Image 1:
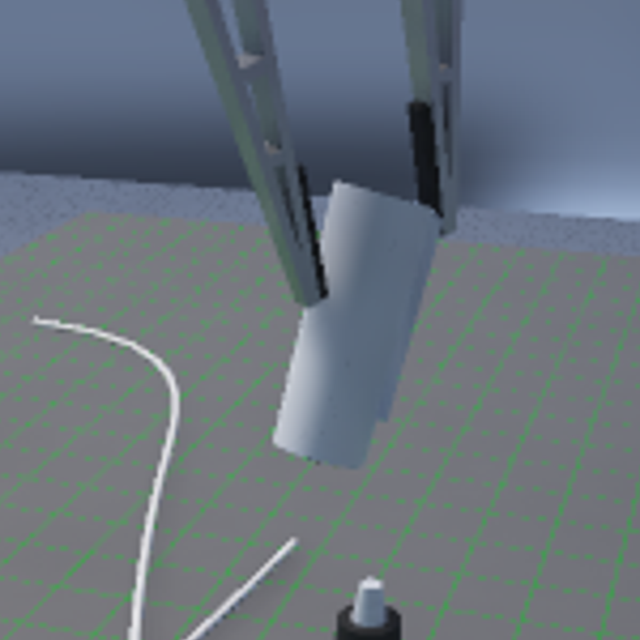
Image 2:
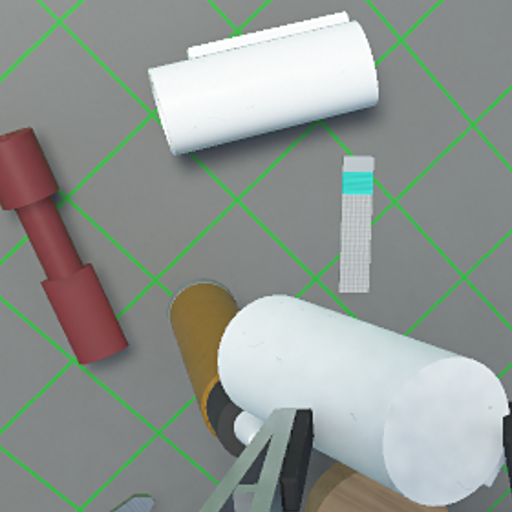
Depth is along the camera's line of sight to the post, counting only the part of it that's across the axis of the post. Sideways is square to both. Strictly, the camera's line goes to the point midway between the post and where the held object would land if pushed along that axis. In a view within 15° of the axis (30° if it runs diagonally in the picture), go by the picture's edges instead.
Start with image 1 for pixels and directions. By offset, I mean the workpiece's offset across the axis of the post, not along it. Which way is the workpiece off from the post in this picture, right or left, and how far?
Left, 12.4 mm

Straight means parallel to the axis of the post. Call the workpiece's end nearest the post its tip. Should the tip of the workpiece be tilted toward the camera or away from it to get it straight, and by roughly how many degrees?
Away from the camera, 12°

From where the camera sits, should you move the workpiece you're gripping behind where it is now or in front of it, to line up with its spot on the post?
In front

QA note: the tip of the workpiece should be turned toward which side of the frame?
Right

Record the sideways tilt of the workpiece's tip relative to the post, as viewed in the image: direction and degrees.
Left, 14°
